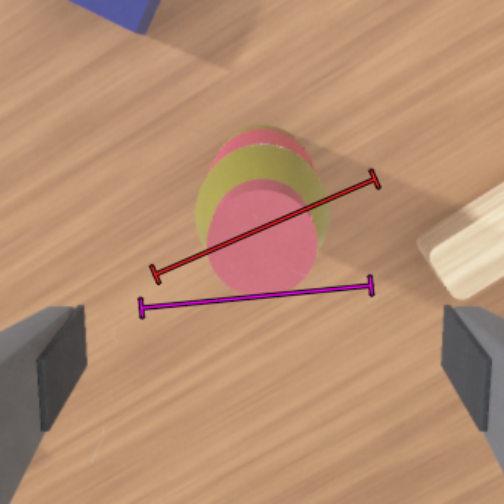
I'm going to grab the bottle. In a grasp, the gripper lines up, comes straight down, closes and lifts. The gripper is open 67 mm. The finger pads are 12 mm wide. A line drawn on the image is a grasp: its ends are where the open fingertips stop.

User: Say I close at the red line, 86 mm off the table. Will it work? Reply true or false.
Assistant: true
